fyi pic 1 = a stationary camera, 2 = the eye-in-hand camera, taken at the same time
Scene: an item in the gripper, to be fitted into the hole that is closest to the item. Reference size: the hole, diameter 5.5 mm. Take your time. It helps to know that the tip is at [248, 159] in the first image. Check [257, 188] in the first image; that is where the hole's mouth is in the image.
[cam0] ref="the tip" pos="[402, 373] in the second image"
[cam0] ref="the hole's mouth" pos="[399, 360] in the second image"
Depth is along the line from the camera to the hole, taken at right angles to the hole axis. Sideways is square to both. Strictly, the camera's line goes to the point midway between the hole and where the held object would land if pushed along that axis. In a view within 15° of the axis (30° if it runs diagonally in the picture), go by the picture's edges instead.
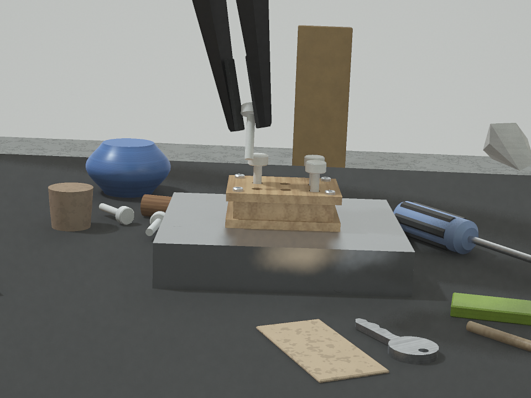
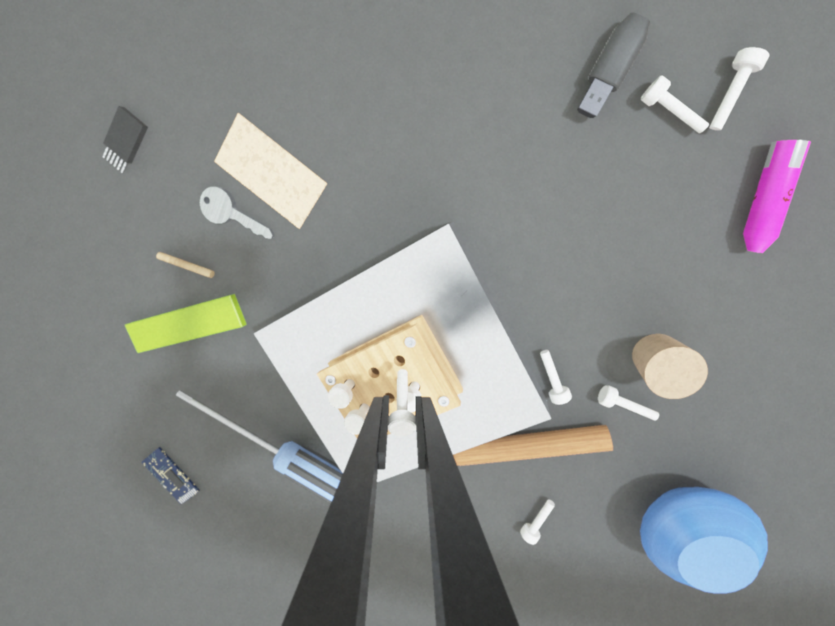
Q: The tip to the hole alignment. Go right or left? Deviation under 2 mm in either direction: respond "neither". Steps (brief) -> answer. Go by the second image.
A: Tip at [402, 373], hole at [399, 360]
Gap along the axis ≈ 14.2 mm
Pushed straight in, it lands at [409, 359]
Its miss has a component of 8.1 px right
Scale that way ≈ 2.23 px/mm
Offset = 8.1 / 2.23 = 3.6 mm
Answer: left
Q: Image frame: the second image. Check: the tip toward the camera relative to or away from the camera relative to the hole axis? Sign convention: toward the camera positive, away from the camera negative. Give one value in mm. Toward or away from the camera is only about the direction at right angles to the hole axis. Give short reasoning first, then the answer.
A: The second image: tip at [402, 373], hole at [399, 360]
The first image: tip at [248, 159], hole at [257, 188]
Let g be the gap along the axis, d the offset away from the second image's camera, and s the offset to the right in the second image
s ≈ 3.6 mm
In the second image it looks 3.6 mm out along the axis: 0.45 g + 0.89 d - 0.02 s = 3.6
In the first image it looks 14.2 mm out along the axis: 0.98 g + 0.12 d + 0.18 s = 14.2
Solving: g = 14.2 mm, d = -3.1 mm
Answer: 3.1
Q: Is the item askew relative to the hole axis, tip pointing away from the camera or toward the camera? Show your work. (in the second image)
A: Tip at [402, 373]
20 mm back along its center line: [402, 412]
If it were straight, that would be at [390, 395]
The difference has a component of 11.3 px away from the camera
At about 2.35 px/mm, that's 11.3 / 2.35 = 4.8 mm
Its tail end leans asin(4.8 / 20) = 14° that way, so its tip points toward the camera
Answer: toward
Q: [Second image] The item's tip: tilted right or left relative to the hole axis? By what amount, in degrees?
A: left, 20°
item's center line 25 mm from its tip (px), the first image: [251, 109]
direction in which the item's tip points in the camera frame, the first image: [-0.05, 0.98, -0.21]
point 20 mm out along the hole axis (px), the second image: [388, 380]
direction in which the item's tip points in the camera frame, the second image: [-0.02, -0.62, 0.79]
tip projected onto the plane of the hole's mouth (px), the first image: [248, 187]
